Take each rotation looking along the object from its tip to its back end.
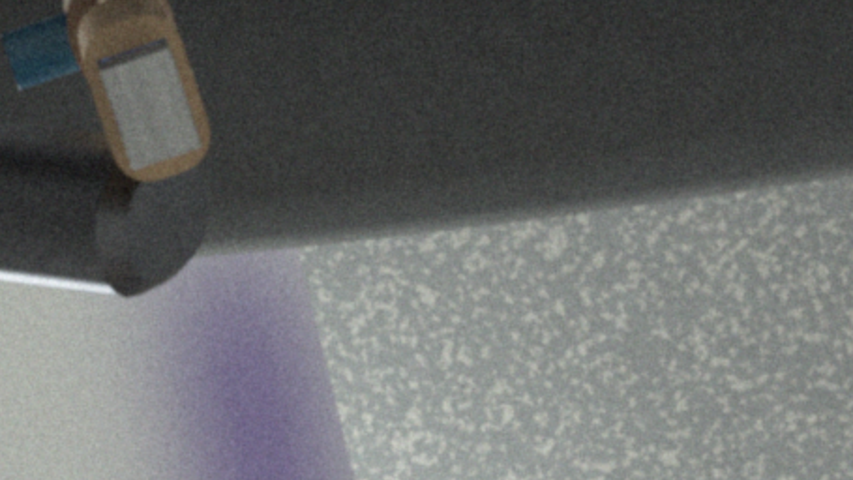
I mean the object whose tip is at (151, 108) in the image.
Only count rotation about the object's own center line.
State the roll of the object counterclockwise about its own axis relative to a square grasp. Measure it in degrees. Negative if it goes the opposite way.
16

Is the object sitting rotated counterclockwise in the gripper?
Yes
